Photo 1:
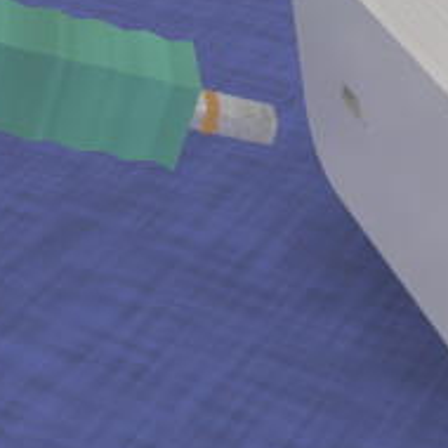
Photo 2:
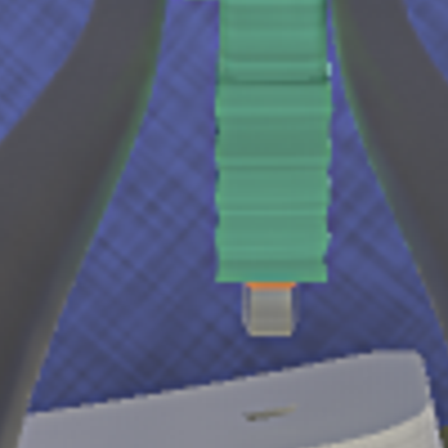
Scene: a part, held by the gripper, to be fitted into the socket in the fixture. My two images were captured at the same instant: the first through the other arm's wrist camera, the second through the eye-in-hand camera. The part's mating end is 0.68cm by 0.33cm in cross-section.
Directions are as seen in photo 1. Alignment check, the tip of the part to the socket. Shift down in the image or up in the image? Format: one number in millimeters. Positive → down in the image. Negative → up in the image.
1
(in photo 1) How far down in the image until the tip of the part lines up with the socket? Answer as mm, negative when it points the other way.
1
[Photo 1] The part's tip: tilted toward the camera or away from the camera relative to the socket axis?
Away
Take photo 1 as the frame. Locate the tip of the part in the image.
(271,124)
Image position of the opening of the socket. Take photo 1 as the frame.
(352,103)
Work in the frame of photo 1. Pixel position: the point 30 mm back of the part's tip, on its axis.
(31,71)
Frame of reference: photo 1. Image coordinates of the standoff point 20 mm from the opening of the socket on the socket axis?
(204,150)
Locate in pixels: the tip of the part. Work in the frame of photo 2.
(270,329)
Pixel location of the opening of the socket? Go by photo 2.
(271,413)
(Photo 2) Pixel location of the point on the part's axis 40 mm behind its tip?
(273,40)
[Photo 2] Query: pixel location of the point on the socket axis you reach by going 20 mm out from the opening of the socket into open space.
(235,259)
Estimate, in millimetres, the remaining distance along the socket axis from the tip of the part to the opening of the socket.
10 mm
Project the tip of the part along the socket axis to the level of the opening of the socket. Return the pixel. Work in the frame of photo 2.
(288,408)
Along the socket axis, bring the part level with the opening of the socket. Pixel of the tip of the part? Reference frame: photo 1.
(346,100)
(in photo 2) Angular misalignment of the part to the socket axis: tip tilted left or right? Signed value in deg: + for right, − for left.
-10
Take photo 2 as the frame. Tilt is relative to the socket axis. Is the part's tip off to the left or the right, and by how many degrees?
The left, 10°
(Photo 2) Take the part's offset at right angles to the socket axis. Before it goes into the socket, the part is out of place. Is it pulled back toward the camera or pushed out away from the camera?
Pushed out
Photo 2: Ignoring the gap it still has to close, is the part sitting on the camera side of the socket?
No
